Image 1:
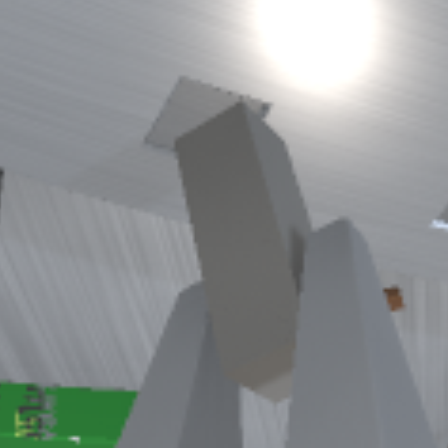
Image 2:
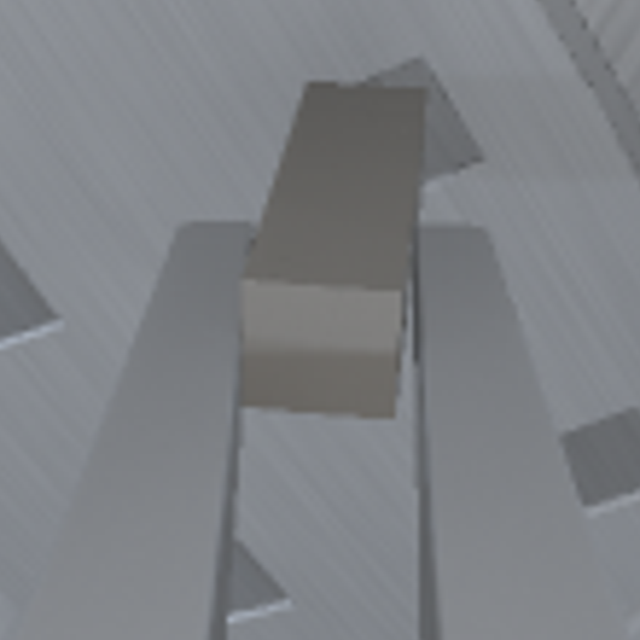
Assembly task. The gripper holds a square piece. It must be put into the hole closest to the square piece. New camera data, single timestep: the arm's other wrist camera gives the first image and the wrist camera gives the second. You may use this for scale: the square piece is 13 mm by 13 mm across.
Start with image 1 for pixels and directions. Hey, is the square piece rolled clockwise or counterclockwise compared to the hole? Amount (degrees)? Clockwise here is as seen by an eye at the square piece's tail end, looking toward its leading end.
clockwise, 30.3°
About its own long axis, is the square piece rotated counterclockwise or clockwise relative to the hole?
clockwise
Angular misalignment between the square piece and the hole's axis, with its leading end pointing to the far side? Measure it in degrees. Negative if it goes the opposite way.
-6.0
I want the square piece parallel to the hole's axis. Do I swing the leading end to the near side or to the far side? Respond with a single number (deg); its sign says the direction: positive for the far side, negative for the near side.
6.0
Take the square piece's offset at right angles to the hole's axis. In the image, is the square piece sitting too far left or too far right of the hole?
Right
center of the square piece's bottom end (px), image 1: (230, 141)
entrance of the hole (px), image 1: (205, 127)
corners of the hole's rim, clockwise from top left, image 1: (182, 80), (266, 107), (227, 170), (145, 146)
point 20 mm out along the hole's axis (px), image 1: (217, 214)
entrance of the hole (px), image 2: (392, 139)
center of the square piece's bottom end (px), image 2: (364, 139)
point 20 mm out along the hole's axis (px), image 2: (380, 244)
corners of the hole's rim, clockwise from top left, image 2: (301, 114), (420, 62), (482, 163), (365, 211)
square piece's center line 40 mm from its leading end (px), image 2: (323, 333)
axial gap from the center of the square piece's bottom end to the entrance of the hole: 3.6 mm
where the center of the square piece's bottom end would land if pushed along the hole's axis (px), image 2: (367, 121)
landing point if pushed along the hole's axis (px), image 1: (227, 126)
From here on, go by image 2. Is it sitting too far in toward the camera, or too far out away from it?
Too far in toward the camera
